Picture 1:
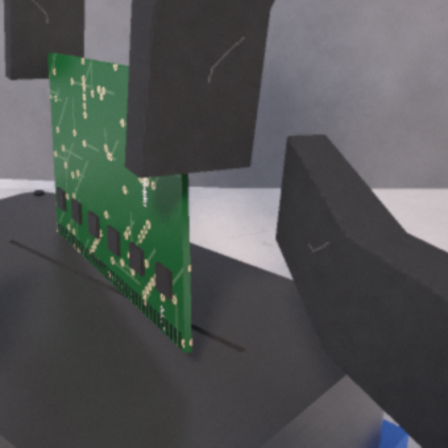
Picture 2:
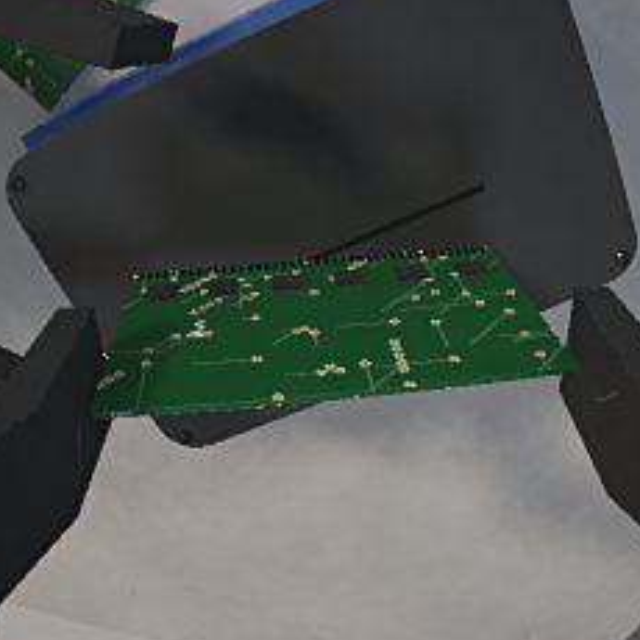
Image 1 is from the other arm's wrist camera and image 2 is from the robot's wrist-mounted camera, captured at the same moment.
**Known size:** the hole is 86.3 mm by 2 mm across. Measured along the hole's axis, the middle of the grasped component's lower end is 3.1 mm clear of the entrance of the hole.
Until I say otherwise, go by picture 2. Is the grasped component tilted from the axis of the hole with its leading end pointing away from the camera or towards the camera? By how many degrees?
1° away
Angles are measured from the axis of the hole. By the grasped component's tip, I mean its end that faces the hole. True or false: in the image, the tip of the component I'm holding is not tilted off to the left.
False
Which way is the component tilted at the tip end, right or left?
Left
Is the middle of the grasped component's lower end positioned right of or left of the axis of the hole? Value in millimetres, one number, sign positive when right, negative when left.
-1.8
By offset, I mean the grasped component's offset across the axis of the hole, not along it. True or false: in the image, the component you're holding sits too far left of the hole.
True
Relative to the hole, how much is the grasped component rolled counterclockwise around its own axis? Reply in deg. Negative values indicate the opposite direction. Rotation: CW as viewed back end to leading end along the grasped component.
-22
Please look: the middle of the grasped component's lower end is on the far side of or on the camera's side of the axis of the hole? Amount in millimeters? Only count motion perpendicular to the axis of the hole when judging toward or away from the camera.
0.3 mm to the camera's side
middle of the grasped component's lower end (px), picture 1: x=110, y=279
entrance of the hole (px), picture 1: x=108, y=286
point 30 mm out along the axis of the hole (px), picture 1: x=109, y=178
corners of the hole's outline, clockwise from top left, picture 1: x=11, y=243, x=16, y=241, x=240, y=346, x=234, y=349
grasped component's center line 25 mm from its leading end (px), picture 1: x=106, y=186
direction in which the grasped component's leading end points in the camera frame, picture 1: [0.04, 0.98, 0.18]
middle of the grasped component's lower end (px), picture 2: x=312, y=262
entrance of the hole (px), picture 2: x=320, y=257
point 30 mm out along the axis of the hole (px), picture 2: x=324, y=318
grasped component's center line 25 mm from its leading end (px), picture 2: x=323, y=309
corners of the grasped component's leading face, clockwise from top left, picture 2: x=142, y=272, x=478, y=246, x=477, y=252, x=143, y=278
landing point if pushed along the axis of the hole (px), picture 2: x=312, y=256
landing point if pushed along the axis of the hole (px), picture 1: x=109, y=290
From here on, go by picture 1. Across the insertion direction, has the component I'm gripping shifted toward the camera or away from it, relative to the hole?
It has shifted toward the camera.
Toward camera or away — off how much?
1.8 mm toward the camera.
